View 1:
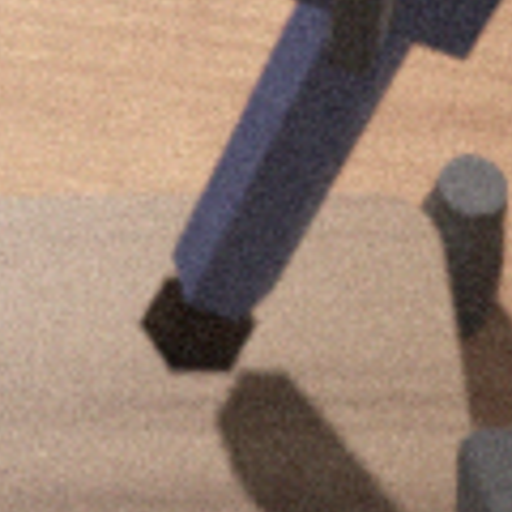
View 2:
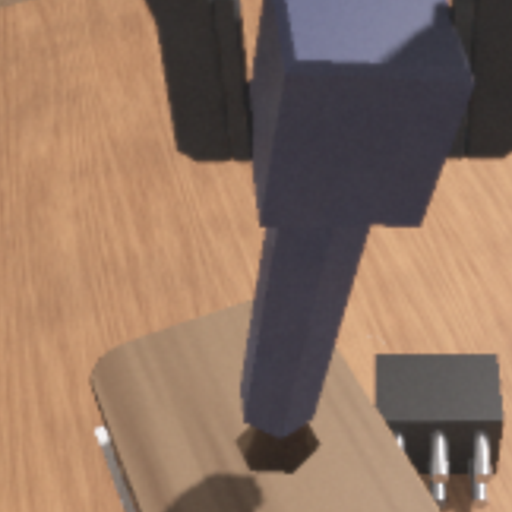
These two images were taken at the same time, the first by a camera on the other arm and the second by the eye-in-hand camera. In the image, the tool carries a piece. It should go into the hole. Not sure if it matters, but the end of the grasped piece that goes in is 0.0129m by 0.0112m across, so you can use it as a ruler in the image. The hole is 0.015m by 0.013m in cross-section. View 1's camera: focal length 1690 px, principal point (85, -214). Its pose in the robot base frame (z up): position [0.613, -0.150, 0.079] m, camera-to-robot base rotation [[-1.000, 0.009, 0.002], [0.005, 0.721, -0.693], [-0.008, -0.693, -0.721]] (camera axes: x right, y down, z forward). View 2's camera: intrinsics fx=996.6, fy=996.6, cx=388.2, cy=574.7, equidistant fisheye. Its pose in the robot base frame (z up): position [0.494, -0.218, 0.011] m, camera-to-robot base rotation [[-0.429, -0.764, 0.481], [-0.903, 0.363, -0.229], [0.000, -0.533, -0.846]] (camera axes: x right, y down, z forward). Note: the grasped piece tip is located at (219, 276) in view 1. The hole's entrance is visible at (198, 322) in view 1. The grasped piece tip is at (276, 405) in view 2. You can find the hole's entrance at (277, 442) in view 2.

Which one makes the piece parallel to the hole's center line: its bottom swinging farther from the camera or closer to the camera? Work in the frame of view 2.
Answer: Closer
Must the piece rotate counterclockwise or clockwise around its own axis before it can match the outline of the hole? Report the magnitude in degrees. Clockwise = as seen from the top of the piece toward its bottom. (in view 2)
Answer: Counterclockwise, 15°
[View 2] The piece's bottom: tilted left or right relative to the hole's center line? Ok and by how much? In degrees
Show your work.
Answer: Bottom at (276, 405)
50 mm back along its center line: (324, 194)
If it were straight, that would be at (243, 140)
The difference has a component of 71.5 px right
At about 8.29 px/mm, that's 71.5 / 8.29 = 8.6 mm
Its top leans asin(8.6 / 50) = 10° that way, so its bottom points left
So: Left, 10°
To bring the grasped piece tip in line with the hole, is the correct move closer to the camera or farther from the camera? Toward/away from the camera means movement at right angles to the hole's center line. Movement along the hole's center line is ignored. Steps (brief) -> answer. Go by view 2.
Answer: View 2: bottom at (276, 405), hole at (277, 442)
View 1: bottom at (219, 276), hole at (198, 322)
Let g be the gap along the axis, d the offset away from view 2's camera, and s the offset to the right in view 2
s ≈ 0.6 mm
In view 2 it looks 6.0 mm out along the axis: 0.65 g + 0.76 d = 6.0
In view 1 it looks 2.1 mm across the axis (right is positive): -0.99 d + 0.14 s = 2.1
Solving: g = 11.6 mm, d = -2.0 mm
So: Farther
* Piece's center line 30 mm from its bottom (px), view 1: (302, 121)
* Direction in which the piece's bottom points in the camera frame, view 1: [-0.25, 0.74, 0.62]
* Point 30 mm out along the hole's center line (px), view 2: (260, 313)
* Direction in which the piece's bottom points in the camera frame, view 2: [-0.21, 0.35, 0.91]
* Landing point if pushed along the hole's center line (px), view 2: (282, 451)
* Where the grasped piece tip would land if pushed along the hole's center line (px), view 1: (215, 322)
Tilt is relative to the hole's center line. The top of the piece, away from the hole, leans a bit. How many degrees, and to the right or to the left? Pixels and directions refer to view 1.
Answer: 14° to the right
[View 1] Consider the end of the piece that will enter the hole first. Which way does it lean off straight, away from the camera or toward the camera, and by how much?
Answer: Toward the camera, 8°
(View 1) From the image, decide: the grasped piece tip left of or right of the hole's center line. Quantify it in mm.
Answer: Right, 2.1 mm
